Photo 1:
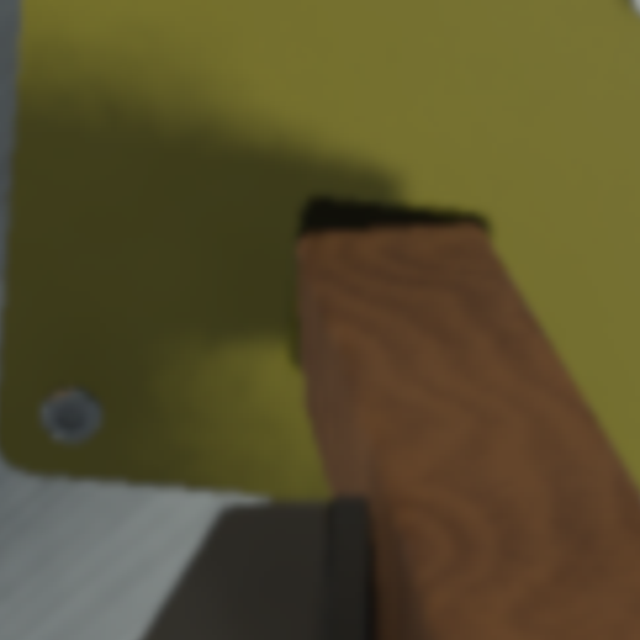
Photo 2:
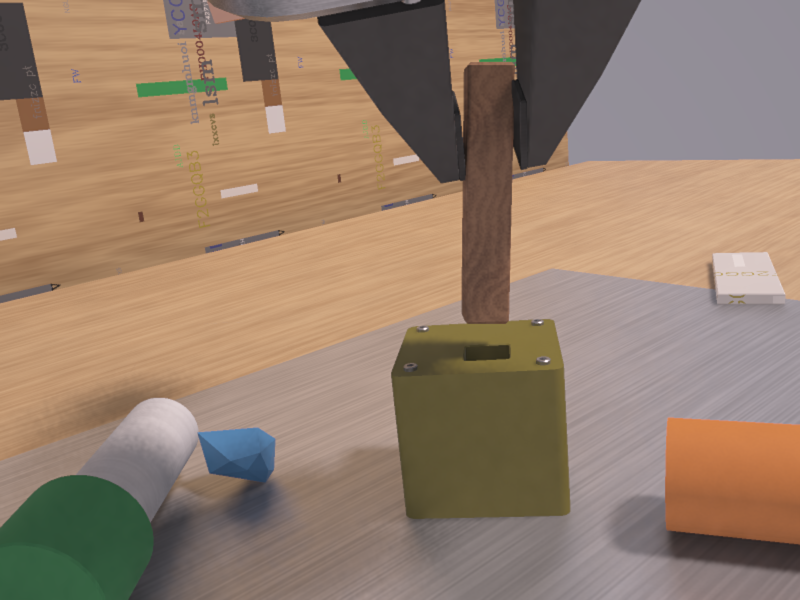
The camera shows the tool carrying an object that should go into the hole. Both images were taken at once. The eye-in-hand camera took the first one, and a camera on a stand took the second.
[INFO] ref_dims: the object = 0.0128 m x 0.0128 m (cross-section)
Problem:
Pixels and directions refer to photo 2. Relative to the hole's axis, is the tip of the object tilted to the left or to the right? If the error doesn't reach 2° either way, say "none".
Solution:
Left
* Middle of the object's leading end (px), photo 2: [484, 319]

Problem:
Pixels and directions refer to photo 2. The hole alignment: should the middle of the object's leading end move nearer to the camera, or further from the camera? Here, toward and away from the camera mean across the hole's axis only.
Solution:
Nearer

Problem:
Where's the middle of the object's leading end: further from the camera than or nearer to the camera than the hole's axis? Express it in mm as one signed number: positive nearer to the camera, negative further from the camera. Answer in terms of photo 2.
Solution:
-1.8
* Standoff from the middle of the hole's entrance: 9.5 mm
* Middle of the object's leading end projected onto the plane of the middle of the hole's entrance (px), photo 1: [388, 270]
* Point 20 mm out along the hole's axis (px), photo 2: [482, 286]
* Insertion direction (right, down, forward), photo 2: [0.10, 0.96, 0.26]
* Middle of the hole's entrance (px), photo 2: [486, 352]
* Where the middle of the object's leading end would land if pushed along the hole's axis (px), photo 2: [486, 350]
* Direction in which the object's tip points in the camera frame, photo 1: [-0.17, -0.32, 0.93]

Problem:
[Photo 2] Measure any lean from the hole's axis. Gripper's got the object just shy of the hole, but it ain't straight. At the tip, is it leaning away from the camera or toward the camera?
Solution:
Toward

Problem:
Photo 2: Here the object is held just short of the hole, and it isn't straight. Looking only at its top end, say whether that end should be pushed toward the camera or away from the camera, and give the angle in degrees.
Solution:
Toward the camera, 4°
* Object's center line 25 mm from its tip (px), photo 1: [446, 440]
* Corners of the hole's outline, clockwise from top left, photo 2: [465, 345], [509, 343], [509, 358], [463, 360]
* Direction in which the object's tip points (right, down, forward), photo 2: [0.01, 0.98, 0.20]
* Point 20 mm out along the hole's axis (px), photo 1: [396, 401]
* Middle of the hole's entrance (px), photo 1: [387, 293]
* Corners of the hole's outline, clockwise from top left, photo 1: [304, 195], [491, 215], [467, 387], [284, 369]
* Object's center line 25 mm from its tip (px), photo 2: [485, 235]

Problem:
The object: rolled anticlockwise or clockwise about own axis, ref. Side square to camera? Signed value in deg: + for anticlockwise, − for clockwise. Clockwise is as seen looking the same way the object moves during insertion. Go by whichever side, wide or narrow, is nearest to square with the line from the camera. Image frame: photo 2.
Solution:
7
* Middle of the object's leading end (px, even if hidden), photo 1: [393, 317]

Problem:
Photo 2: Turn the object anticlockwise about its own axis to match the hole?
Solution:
No

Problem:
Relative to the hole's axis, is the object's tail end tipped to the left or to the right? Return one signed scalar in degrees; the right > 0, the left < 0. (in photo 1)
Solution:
6

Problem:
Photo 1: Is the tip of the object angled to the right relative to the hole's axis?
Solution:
No
